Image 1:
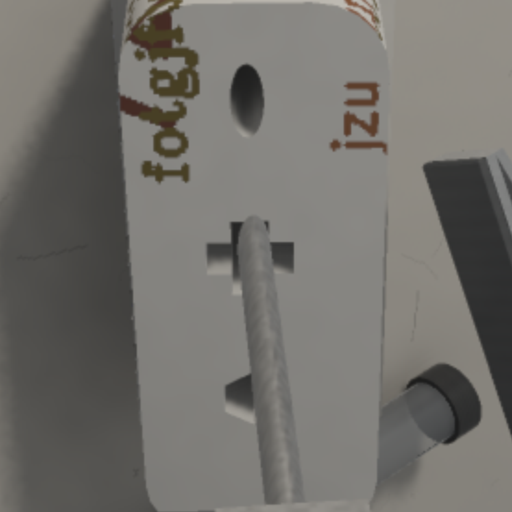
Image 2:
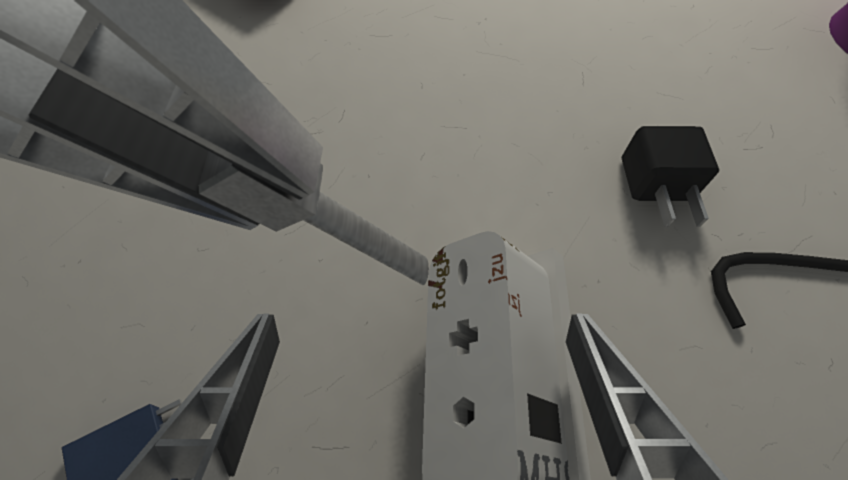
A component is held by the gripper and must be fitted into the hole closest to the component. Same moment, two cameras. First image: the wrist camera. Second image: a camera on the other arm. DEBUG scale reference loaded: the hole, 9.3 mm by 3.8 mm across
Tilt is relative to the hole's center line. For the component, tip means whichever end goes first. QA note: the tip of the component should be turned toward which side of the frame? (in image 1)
Right
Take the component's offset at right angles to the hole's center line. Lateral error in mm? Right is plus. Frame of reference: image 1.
0.6 mm
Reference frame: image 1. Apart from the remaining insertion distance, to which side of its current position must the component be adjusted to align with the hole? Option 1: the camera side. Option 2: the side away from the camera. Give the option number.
1
